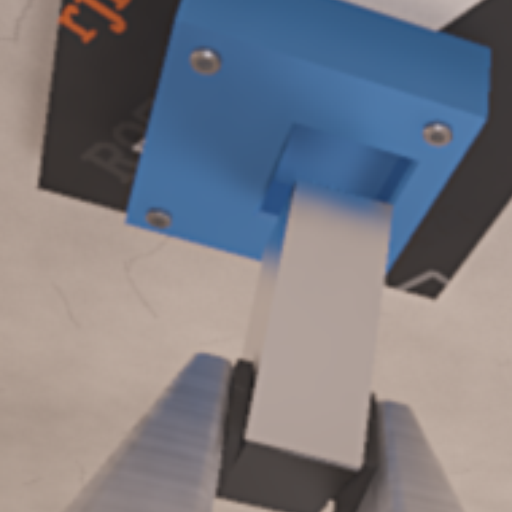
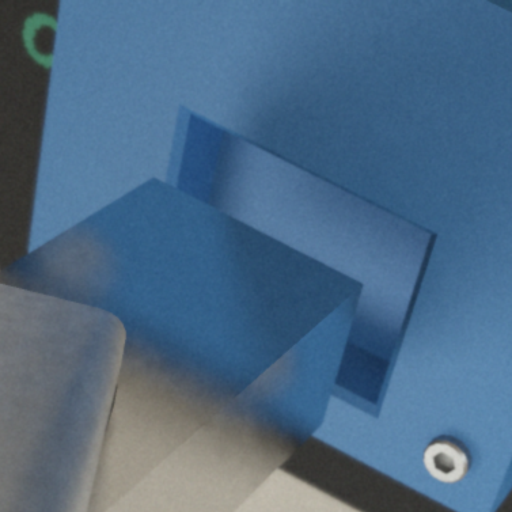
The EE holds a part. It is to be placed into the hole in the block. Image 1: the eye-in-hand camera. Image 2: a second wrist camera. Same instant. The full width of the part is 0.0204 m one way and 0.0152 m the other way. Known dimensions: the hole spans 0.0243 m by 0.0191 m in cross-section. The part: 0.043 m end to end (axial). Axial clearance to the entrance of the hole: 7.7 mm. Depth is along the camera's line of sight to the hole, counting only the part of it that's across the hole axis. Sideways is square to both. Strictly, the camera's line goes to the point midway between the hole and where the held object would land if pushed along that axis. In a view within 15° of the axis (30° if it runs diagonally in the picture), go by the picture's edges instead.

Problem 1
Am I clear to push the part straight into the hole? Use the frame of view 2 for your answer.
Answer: Yes. It's lined up and straight, so push it straight in.
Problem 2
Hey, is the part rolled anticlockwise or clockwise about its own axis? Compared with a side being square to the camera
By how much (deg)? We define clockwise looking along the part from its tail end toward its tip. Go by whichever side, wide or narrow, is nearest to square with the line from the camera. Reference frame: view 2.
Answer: Anticlockwise, 31 degrees
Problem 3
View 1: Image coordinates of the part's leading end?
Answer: (326, 226)
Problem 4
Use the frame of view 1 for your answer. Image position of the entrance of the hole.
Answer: (332, 189)
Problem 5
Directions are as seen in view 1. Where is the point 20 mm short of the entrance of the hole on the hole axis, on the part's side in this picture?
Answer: (314, 293)
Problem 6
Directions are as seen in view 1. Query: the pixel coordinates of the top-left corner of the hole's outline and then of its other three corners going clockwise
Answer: (296, 126), (413, 162), (364, 245), (258, 214)
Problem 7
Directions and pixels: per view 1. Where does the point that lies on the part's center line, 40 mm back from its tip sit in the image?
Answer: (285, 465)
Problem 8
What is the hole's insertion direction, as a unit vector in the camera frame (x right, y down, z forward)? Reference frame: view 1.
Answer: [0.11, -0.77, 0.62]
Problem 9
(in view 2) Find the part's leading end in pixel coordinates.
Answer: (242, 302)
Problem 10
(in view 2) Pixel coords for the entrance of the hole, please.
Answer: (282, 267)
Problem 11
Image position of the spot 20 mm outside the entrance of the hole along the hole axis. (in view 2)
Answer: (162, 361)
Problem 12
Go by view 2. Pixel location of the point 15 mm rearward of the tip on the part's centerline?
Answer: (147, 377)
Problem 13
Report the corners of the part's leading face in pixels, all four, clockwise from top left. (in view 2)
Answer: (155, 175), (365, 282), (324, 422), (129, 320)
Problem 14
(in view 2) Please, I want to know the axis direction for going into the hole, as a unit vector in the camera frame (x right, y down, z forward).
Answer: [0.37, -0.51, 0.78]
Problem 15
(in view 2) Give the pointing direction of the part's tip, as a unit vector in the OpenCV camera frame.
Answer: [0.37, -0.51, 0.77]
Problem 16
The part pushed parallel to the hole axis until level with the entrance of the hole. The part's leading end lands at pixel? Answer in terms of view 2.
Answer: (284, 268)
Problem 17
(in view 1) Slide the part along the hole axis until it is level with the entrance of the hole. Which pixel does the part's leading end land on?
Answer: (333, 188)
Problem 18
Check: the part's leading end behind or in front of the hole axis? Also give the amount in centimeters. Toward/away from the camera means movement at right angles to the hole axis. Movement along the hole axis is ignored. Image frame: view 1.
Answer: In front, 0.03 cm
